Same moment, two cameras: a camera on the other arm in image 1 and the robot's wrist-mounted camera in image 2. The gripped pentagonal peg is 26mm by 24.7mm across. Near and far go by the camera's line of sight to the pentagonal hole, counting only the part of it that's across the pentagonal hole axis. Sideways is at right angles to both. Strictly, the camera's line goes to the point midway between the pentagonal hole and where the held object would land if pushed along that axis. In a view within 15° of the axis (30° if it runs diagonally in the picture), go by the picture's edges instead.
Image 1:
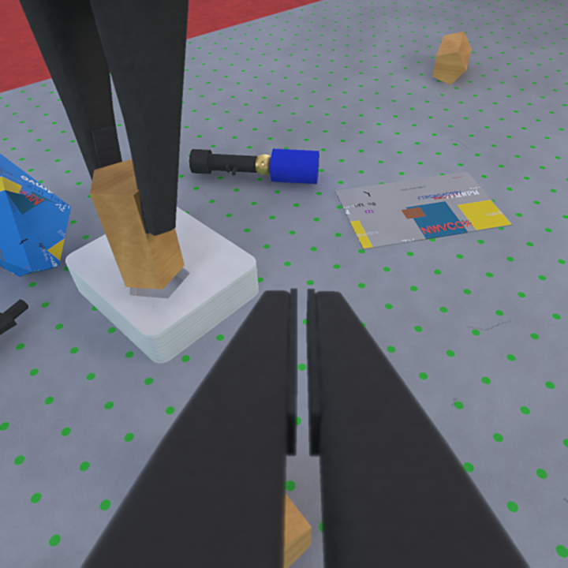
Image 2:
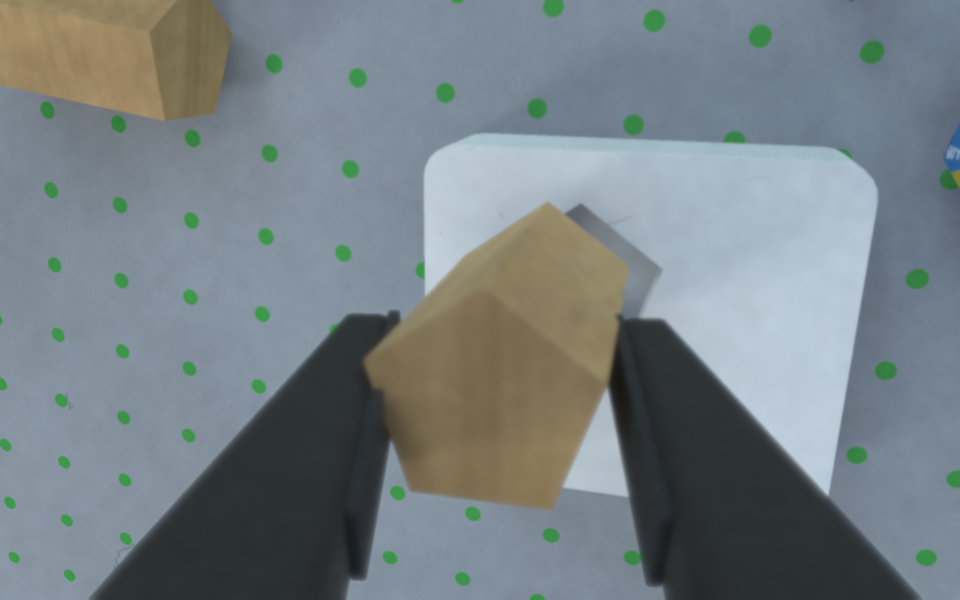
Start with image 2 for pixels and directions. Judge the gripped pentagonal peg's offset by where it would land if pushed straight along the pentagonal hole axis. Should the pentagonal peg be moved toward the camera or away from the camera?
away from the camera
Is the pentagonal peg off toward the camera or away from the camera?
toward the camera
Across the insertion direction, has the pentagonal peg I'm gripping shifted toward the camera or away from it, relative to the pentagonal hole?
It has shifted toward the camera.
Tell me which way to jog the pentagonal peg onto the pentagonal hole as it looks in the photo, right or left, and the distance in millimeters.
Right, 4.8 millimeters
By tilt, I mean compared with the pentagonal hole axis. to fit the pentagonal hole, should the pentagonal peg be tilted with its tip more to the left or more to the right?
right
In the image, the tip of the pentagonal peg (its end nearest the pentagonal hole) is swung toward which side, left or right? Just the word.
left
